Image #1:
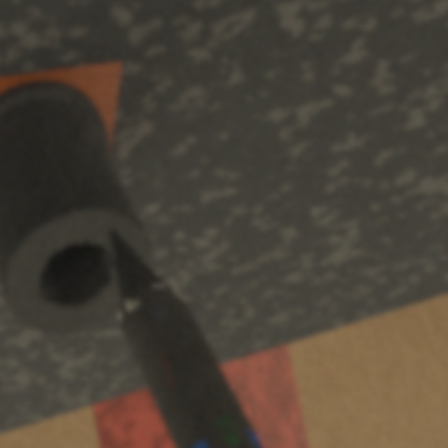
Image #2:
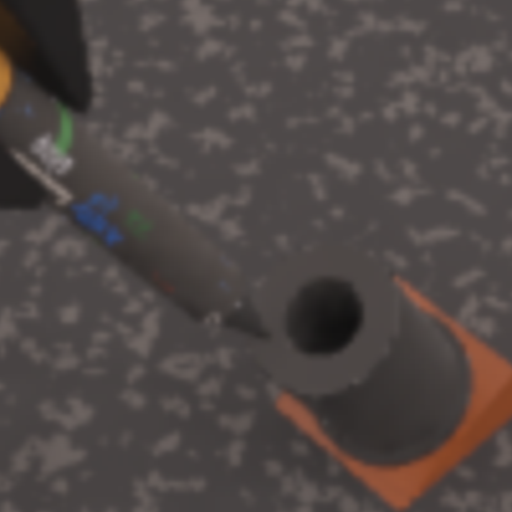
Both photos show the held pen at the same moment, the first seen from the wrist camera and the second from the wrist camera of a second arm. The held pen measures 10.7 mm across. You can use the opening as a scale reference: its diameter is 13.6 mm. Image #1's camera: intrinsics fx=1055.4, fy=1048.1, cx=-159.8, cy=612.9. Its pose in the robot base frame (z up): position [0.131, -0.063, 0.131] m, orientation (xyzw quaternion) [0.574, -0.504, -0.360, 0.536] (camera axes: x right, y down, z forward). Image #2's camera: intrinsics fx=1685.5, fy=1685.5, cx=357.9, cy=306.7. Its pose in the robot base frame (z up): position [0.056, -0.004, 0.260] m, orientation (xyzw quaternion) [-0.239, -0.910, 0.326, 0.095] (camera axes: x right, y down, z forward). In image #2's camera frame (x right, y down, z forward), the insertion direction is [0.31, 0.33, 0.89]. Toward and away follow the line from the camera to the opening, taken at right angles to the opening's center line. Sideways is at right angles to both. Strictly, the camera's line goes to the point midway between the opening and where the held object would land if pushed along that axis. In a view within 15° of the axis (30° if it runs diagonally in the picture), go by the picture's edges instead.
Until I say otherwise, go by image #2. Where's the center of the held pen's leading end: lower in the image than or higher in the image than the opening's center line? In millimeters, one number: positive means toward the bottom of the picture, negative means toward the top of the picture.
2.5
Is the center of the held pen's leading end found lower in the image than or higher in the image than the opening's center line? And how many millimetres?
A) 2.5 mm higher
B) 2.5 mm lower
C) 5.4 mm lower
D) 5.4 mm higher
B
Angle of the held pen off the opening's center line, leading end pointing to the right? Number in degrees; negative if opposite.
1.3
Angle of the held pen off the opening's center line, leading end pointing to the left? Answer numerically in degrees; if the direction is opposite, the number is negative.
-1.3
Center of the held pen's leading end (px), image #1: [112, 232]
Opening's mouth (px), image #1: [77, 276]
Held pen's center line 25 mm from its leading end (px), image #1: [155, 321]
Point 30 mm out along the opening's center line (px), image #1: [120, 386]
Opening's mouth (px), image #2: [321, 316]
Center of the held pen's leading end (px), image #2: [267, 336]
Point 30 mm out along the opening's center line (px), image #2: [256, 252]
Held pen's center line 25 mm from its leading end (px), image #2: [206, 285]
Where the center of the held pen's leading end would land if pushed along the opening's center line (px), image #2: [267, 337]
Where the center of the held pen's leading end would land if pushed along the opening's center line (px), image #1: [112, 232]
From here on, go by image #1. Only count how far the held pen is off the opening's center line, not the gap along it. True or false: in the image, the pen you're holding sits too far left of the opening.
False
